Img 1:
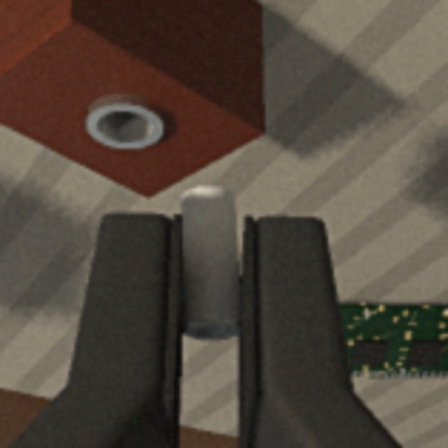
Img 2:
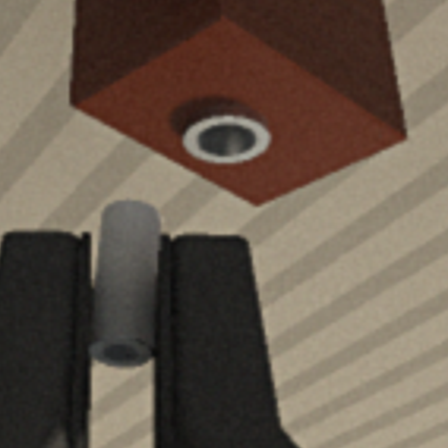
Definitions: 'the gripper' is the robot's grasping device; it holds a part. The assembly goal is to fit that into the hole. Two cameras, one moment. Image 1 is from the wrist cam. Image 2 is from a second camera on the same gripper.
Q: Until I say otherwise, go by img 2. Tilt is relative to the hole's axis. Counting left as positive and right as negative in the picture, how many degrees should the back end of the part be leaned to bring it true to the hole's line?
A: -3°
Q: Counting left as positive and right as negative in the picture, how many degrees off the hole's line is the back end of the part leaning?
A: 3°
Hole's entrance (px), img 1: (124, 127)
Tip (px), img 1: (207, 198)
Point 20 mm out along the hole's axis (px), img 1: (112, 259)
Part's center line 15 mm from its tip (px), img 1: (212, 312)
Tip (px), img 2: (131, 217)
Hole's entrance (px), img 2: (226, 140)
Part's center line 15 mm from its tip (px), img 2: (122, 333)
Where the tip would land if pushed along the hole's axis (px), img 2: (132, 138)
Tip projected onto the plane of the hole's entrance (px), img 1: (209, 128)
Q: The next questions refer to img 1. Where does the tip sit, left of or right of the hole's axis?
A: Right
